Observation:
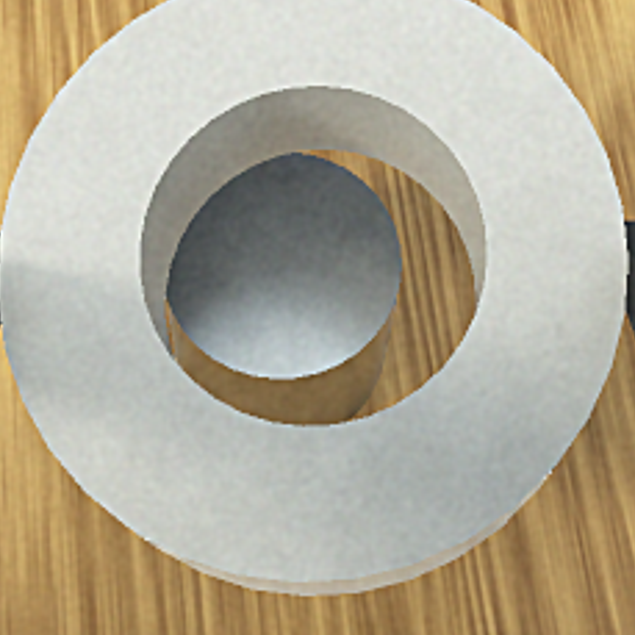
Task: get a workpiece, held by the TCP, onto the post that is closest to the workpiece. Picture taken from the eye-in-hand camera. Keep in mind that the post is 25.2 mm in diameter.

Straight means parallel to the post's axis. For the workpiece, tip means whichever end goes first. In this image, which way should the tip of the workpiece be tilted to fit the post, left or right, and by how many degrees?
Left, 3.2 degrees

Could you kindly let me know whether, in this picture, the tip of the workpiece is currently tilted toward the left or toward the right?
The tip is tilted toward the right.

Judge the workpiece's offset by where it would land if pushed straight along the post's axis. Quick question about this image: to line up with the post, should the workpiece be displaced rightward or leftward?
It should be displaced leftward.

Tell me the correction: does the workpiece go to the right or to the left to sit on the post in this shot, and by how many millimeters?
To the left, 4 millimeters

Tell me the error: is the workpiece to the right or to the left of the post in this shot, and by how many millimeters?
To the right, 4 millimeters

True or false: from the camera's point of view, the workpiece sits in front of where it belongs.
True

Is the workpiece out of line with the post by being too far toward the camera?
Yes

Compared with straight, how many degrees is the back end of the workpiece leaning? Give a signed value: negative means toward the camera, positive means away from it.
-6.5°
